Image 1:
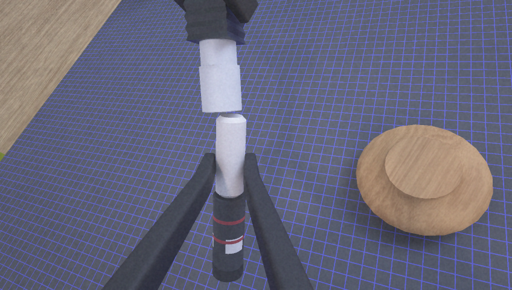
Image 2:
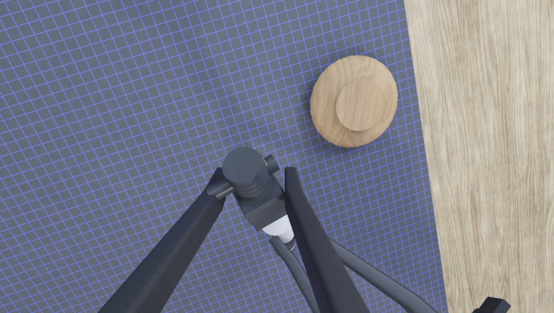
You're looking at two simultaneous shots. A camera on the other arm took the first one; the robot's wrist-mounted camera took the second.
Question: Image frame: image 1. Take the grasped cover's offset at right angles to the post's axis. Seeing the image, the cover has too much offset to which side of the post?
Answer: The left
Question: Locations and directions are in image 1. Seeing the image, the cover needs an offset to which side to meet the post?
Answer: The right
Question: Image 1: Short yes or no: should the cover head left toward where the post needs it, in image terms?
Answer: No
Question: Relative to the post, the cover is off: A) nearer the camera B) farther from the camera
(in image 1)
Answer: B
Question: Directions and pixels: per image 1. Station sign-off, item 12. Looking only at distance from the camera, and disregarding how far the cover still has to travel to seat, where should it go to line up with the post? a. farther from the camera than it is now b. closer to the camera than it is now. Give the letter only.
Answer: b
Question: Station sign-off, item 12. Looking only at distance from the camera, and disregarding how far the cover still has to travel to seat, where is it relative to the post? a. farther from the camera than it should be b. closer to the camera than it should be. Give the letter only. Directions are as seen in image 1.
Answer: a
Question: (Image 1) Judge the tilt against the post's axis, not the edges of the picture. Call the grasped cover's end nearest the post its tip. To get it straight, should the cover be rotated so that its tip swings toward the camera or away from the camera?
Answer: Away from the camera
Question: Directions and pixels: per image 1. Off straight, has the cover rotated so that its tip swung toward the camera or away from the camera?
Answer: Toward the camera
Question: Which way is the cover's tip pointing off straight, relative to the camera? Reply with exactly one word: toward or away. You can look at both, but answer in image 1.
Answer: toward
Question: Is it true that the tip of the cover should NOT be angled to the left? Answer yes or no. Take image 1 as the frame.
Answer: no
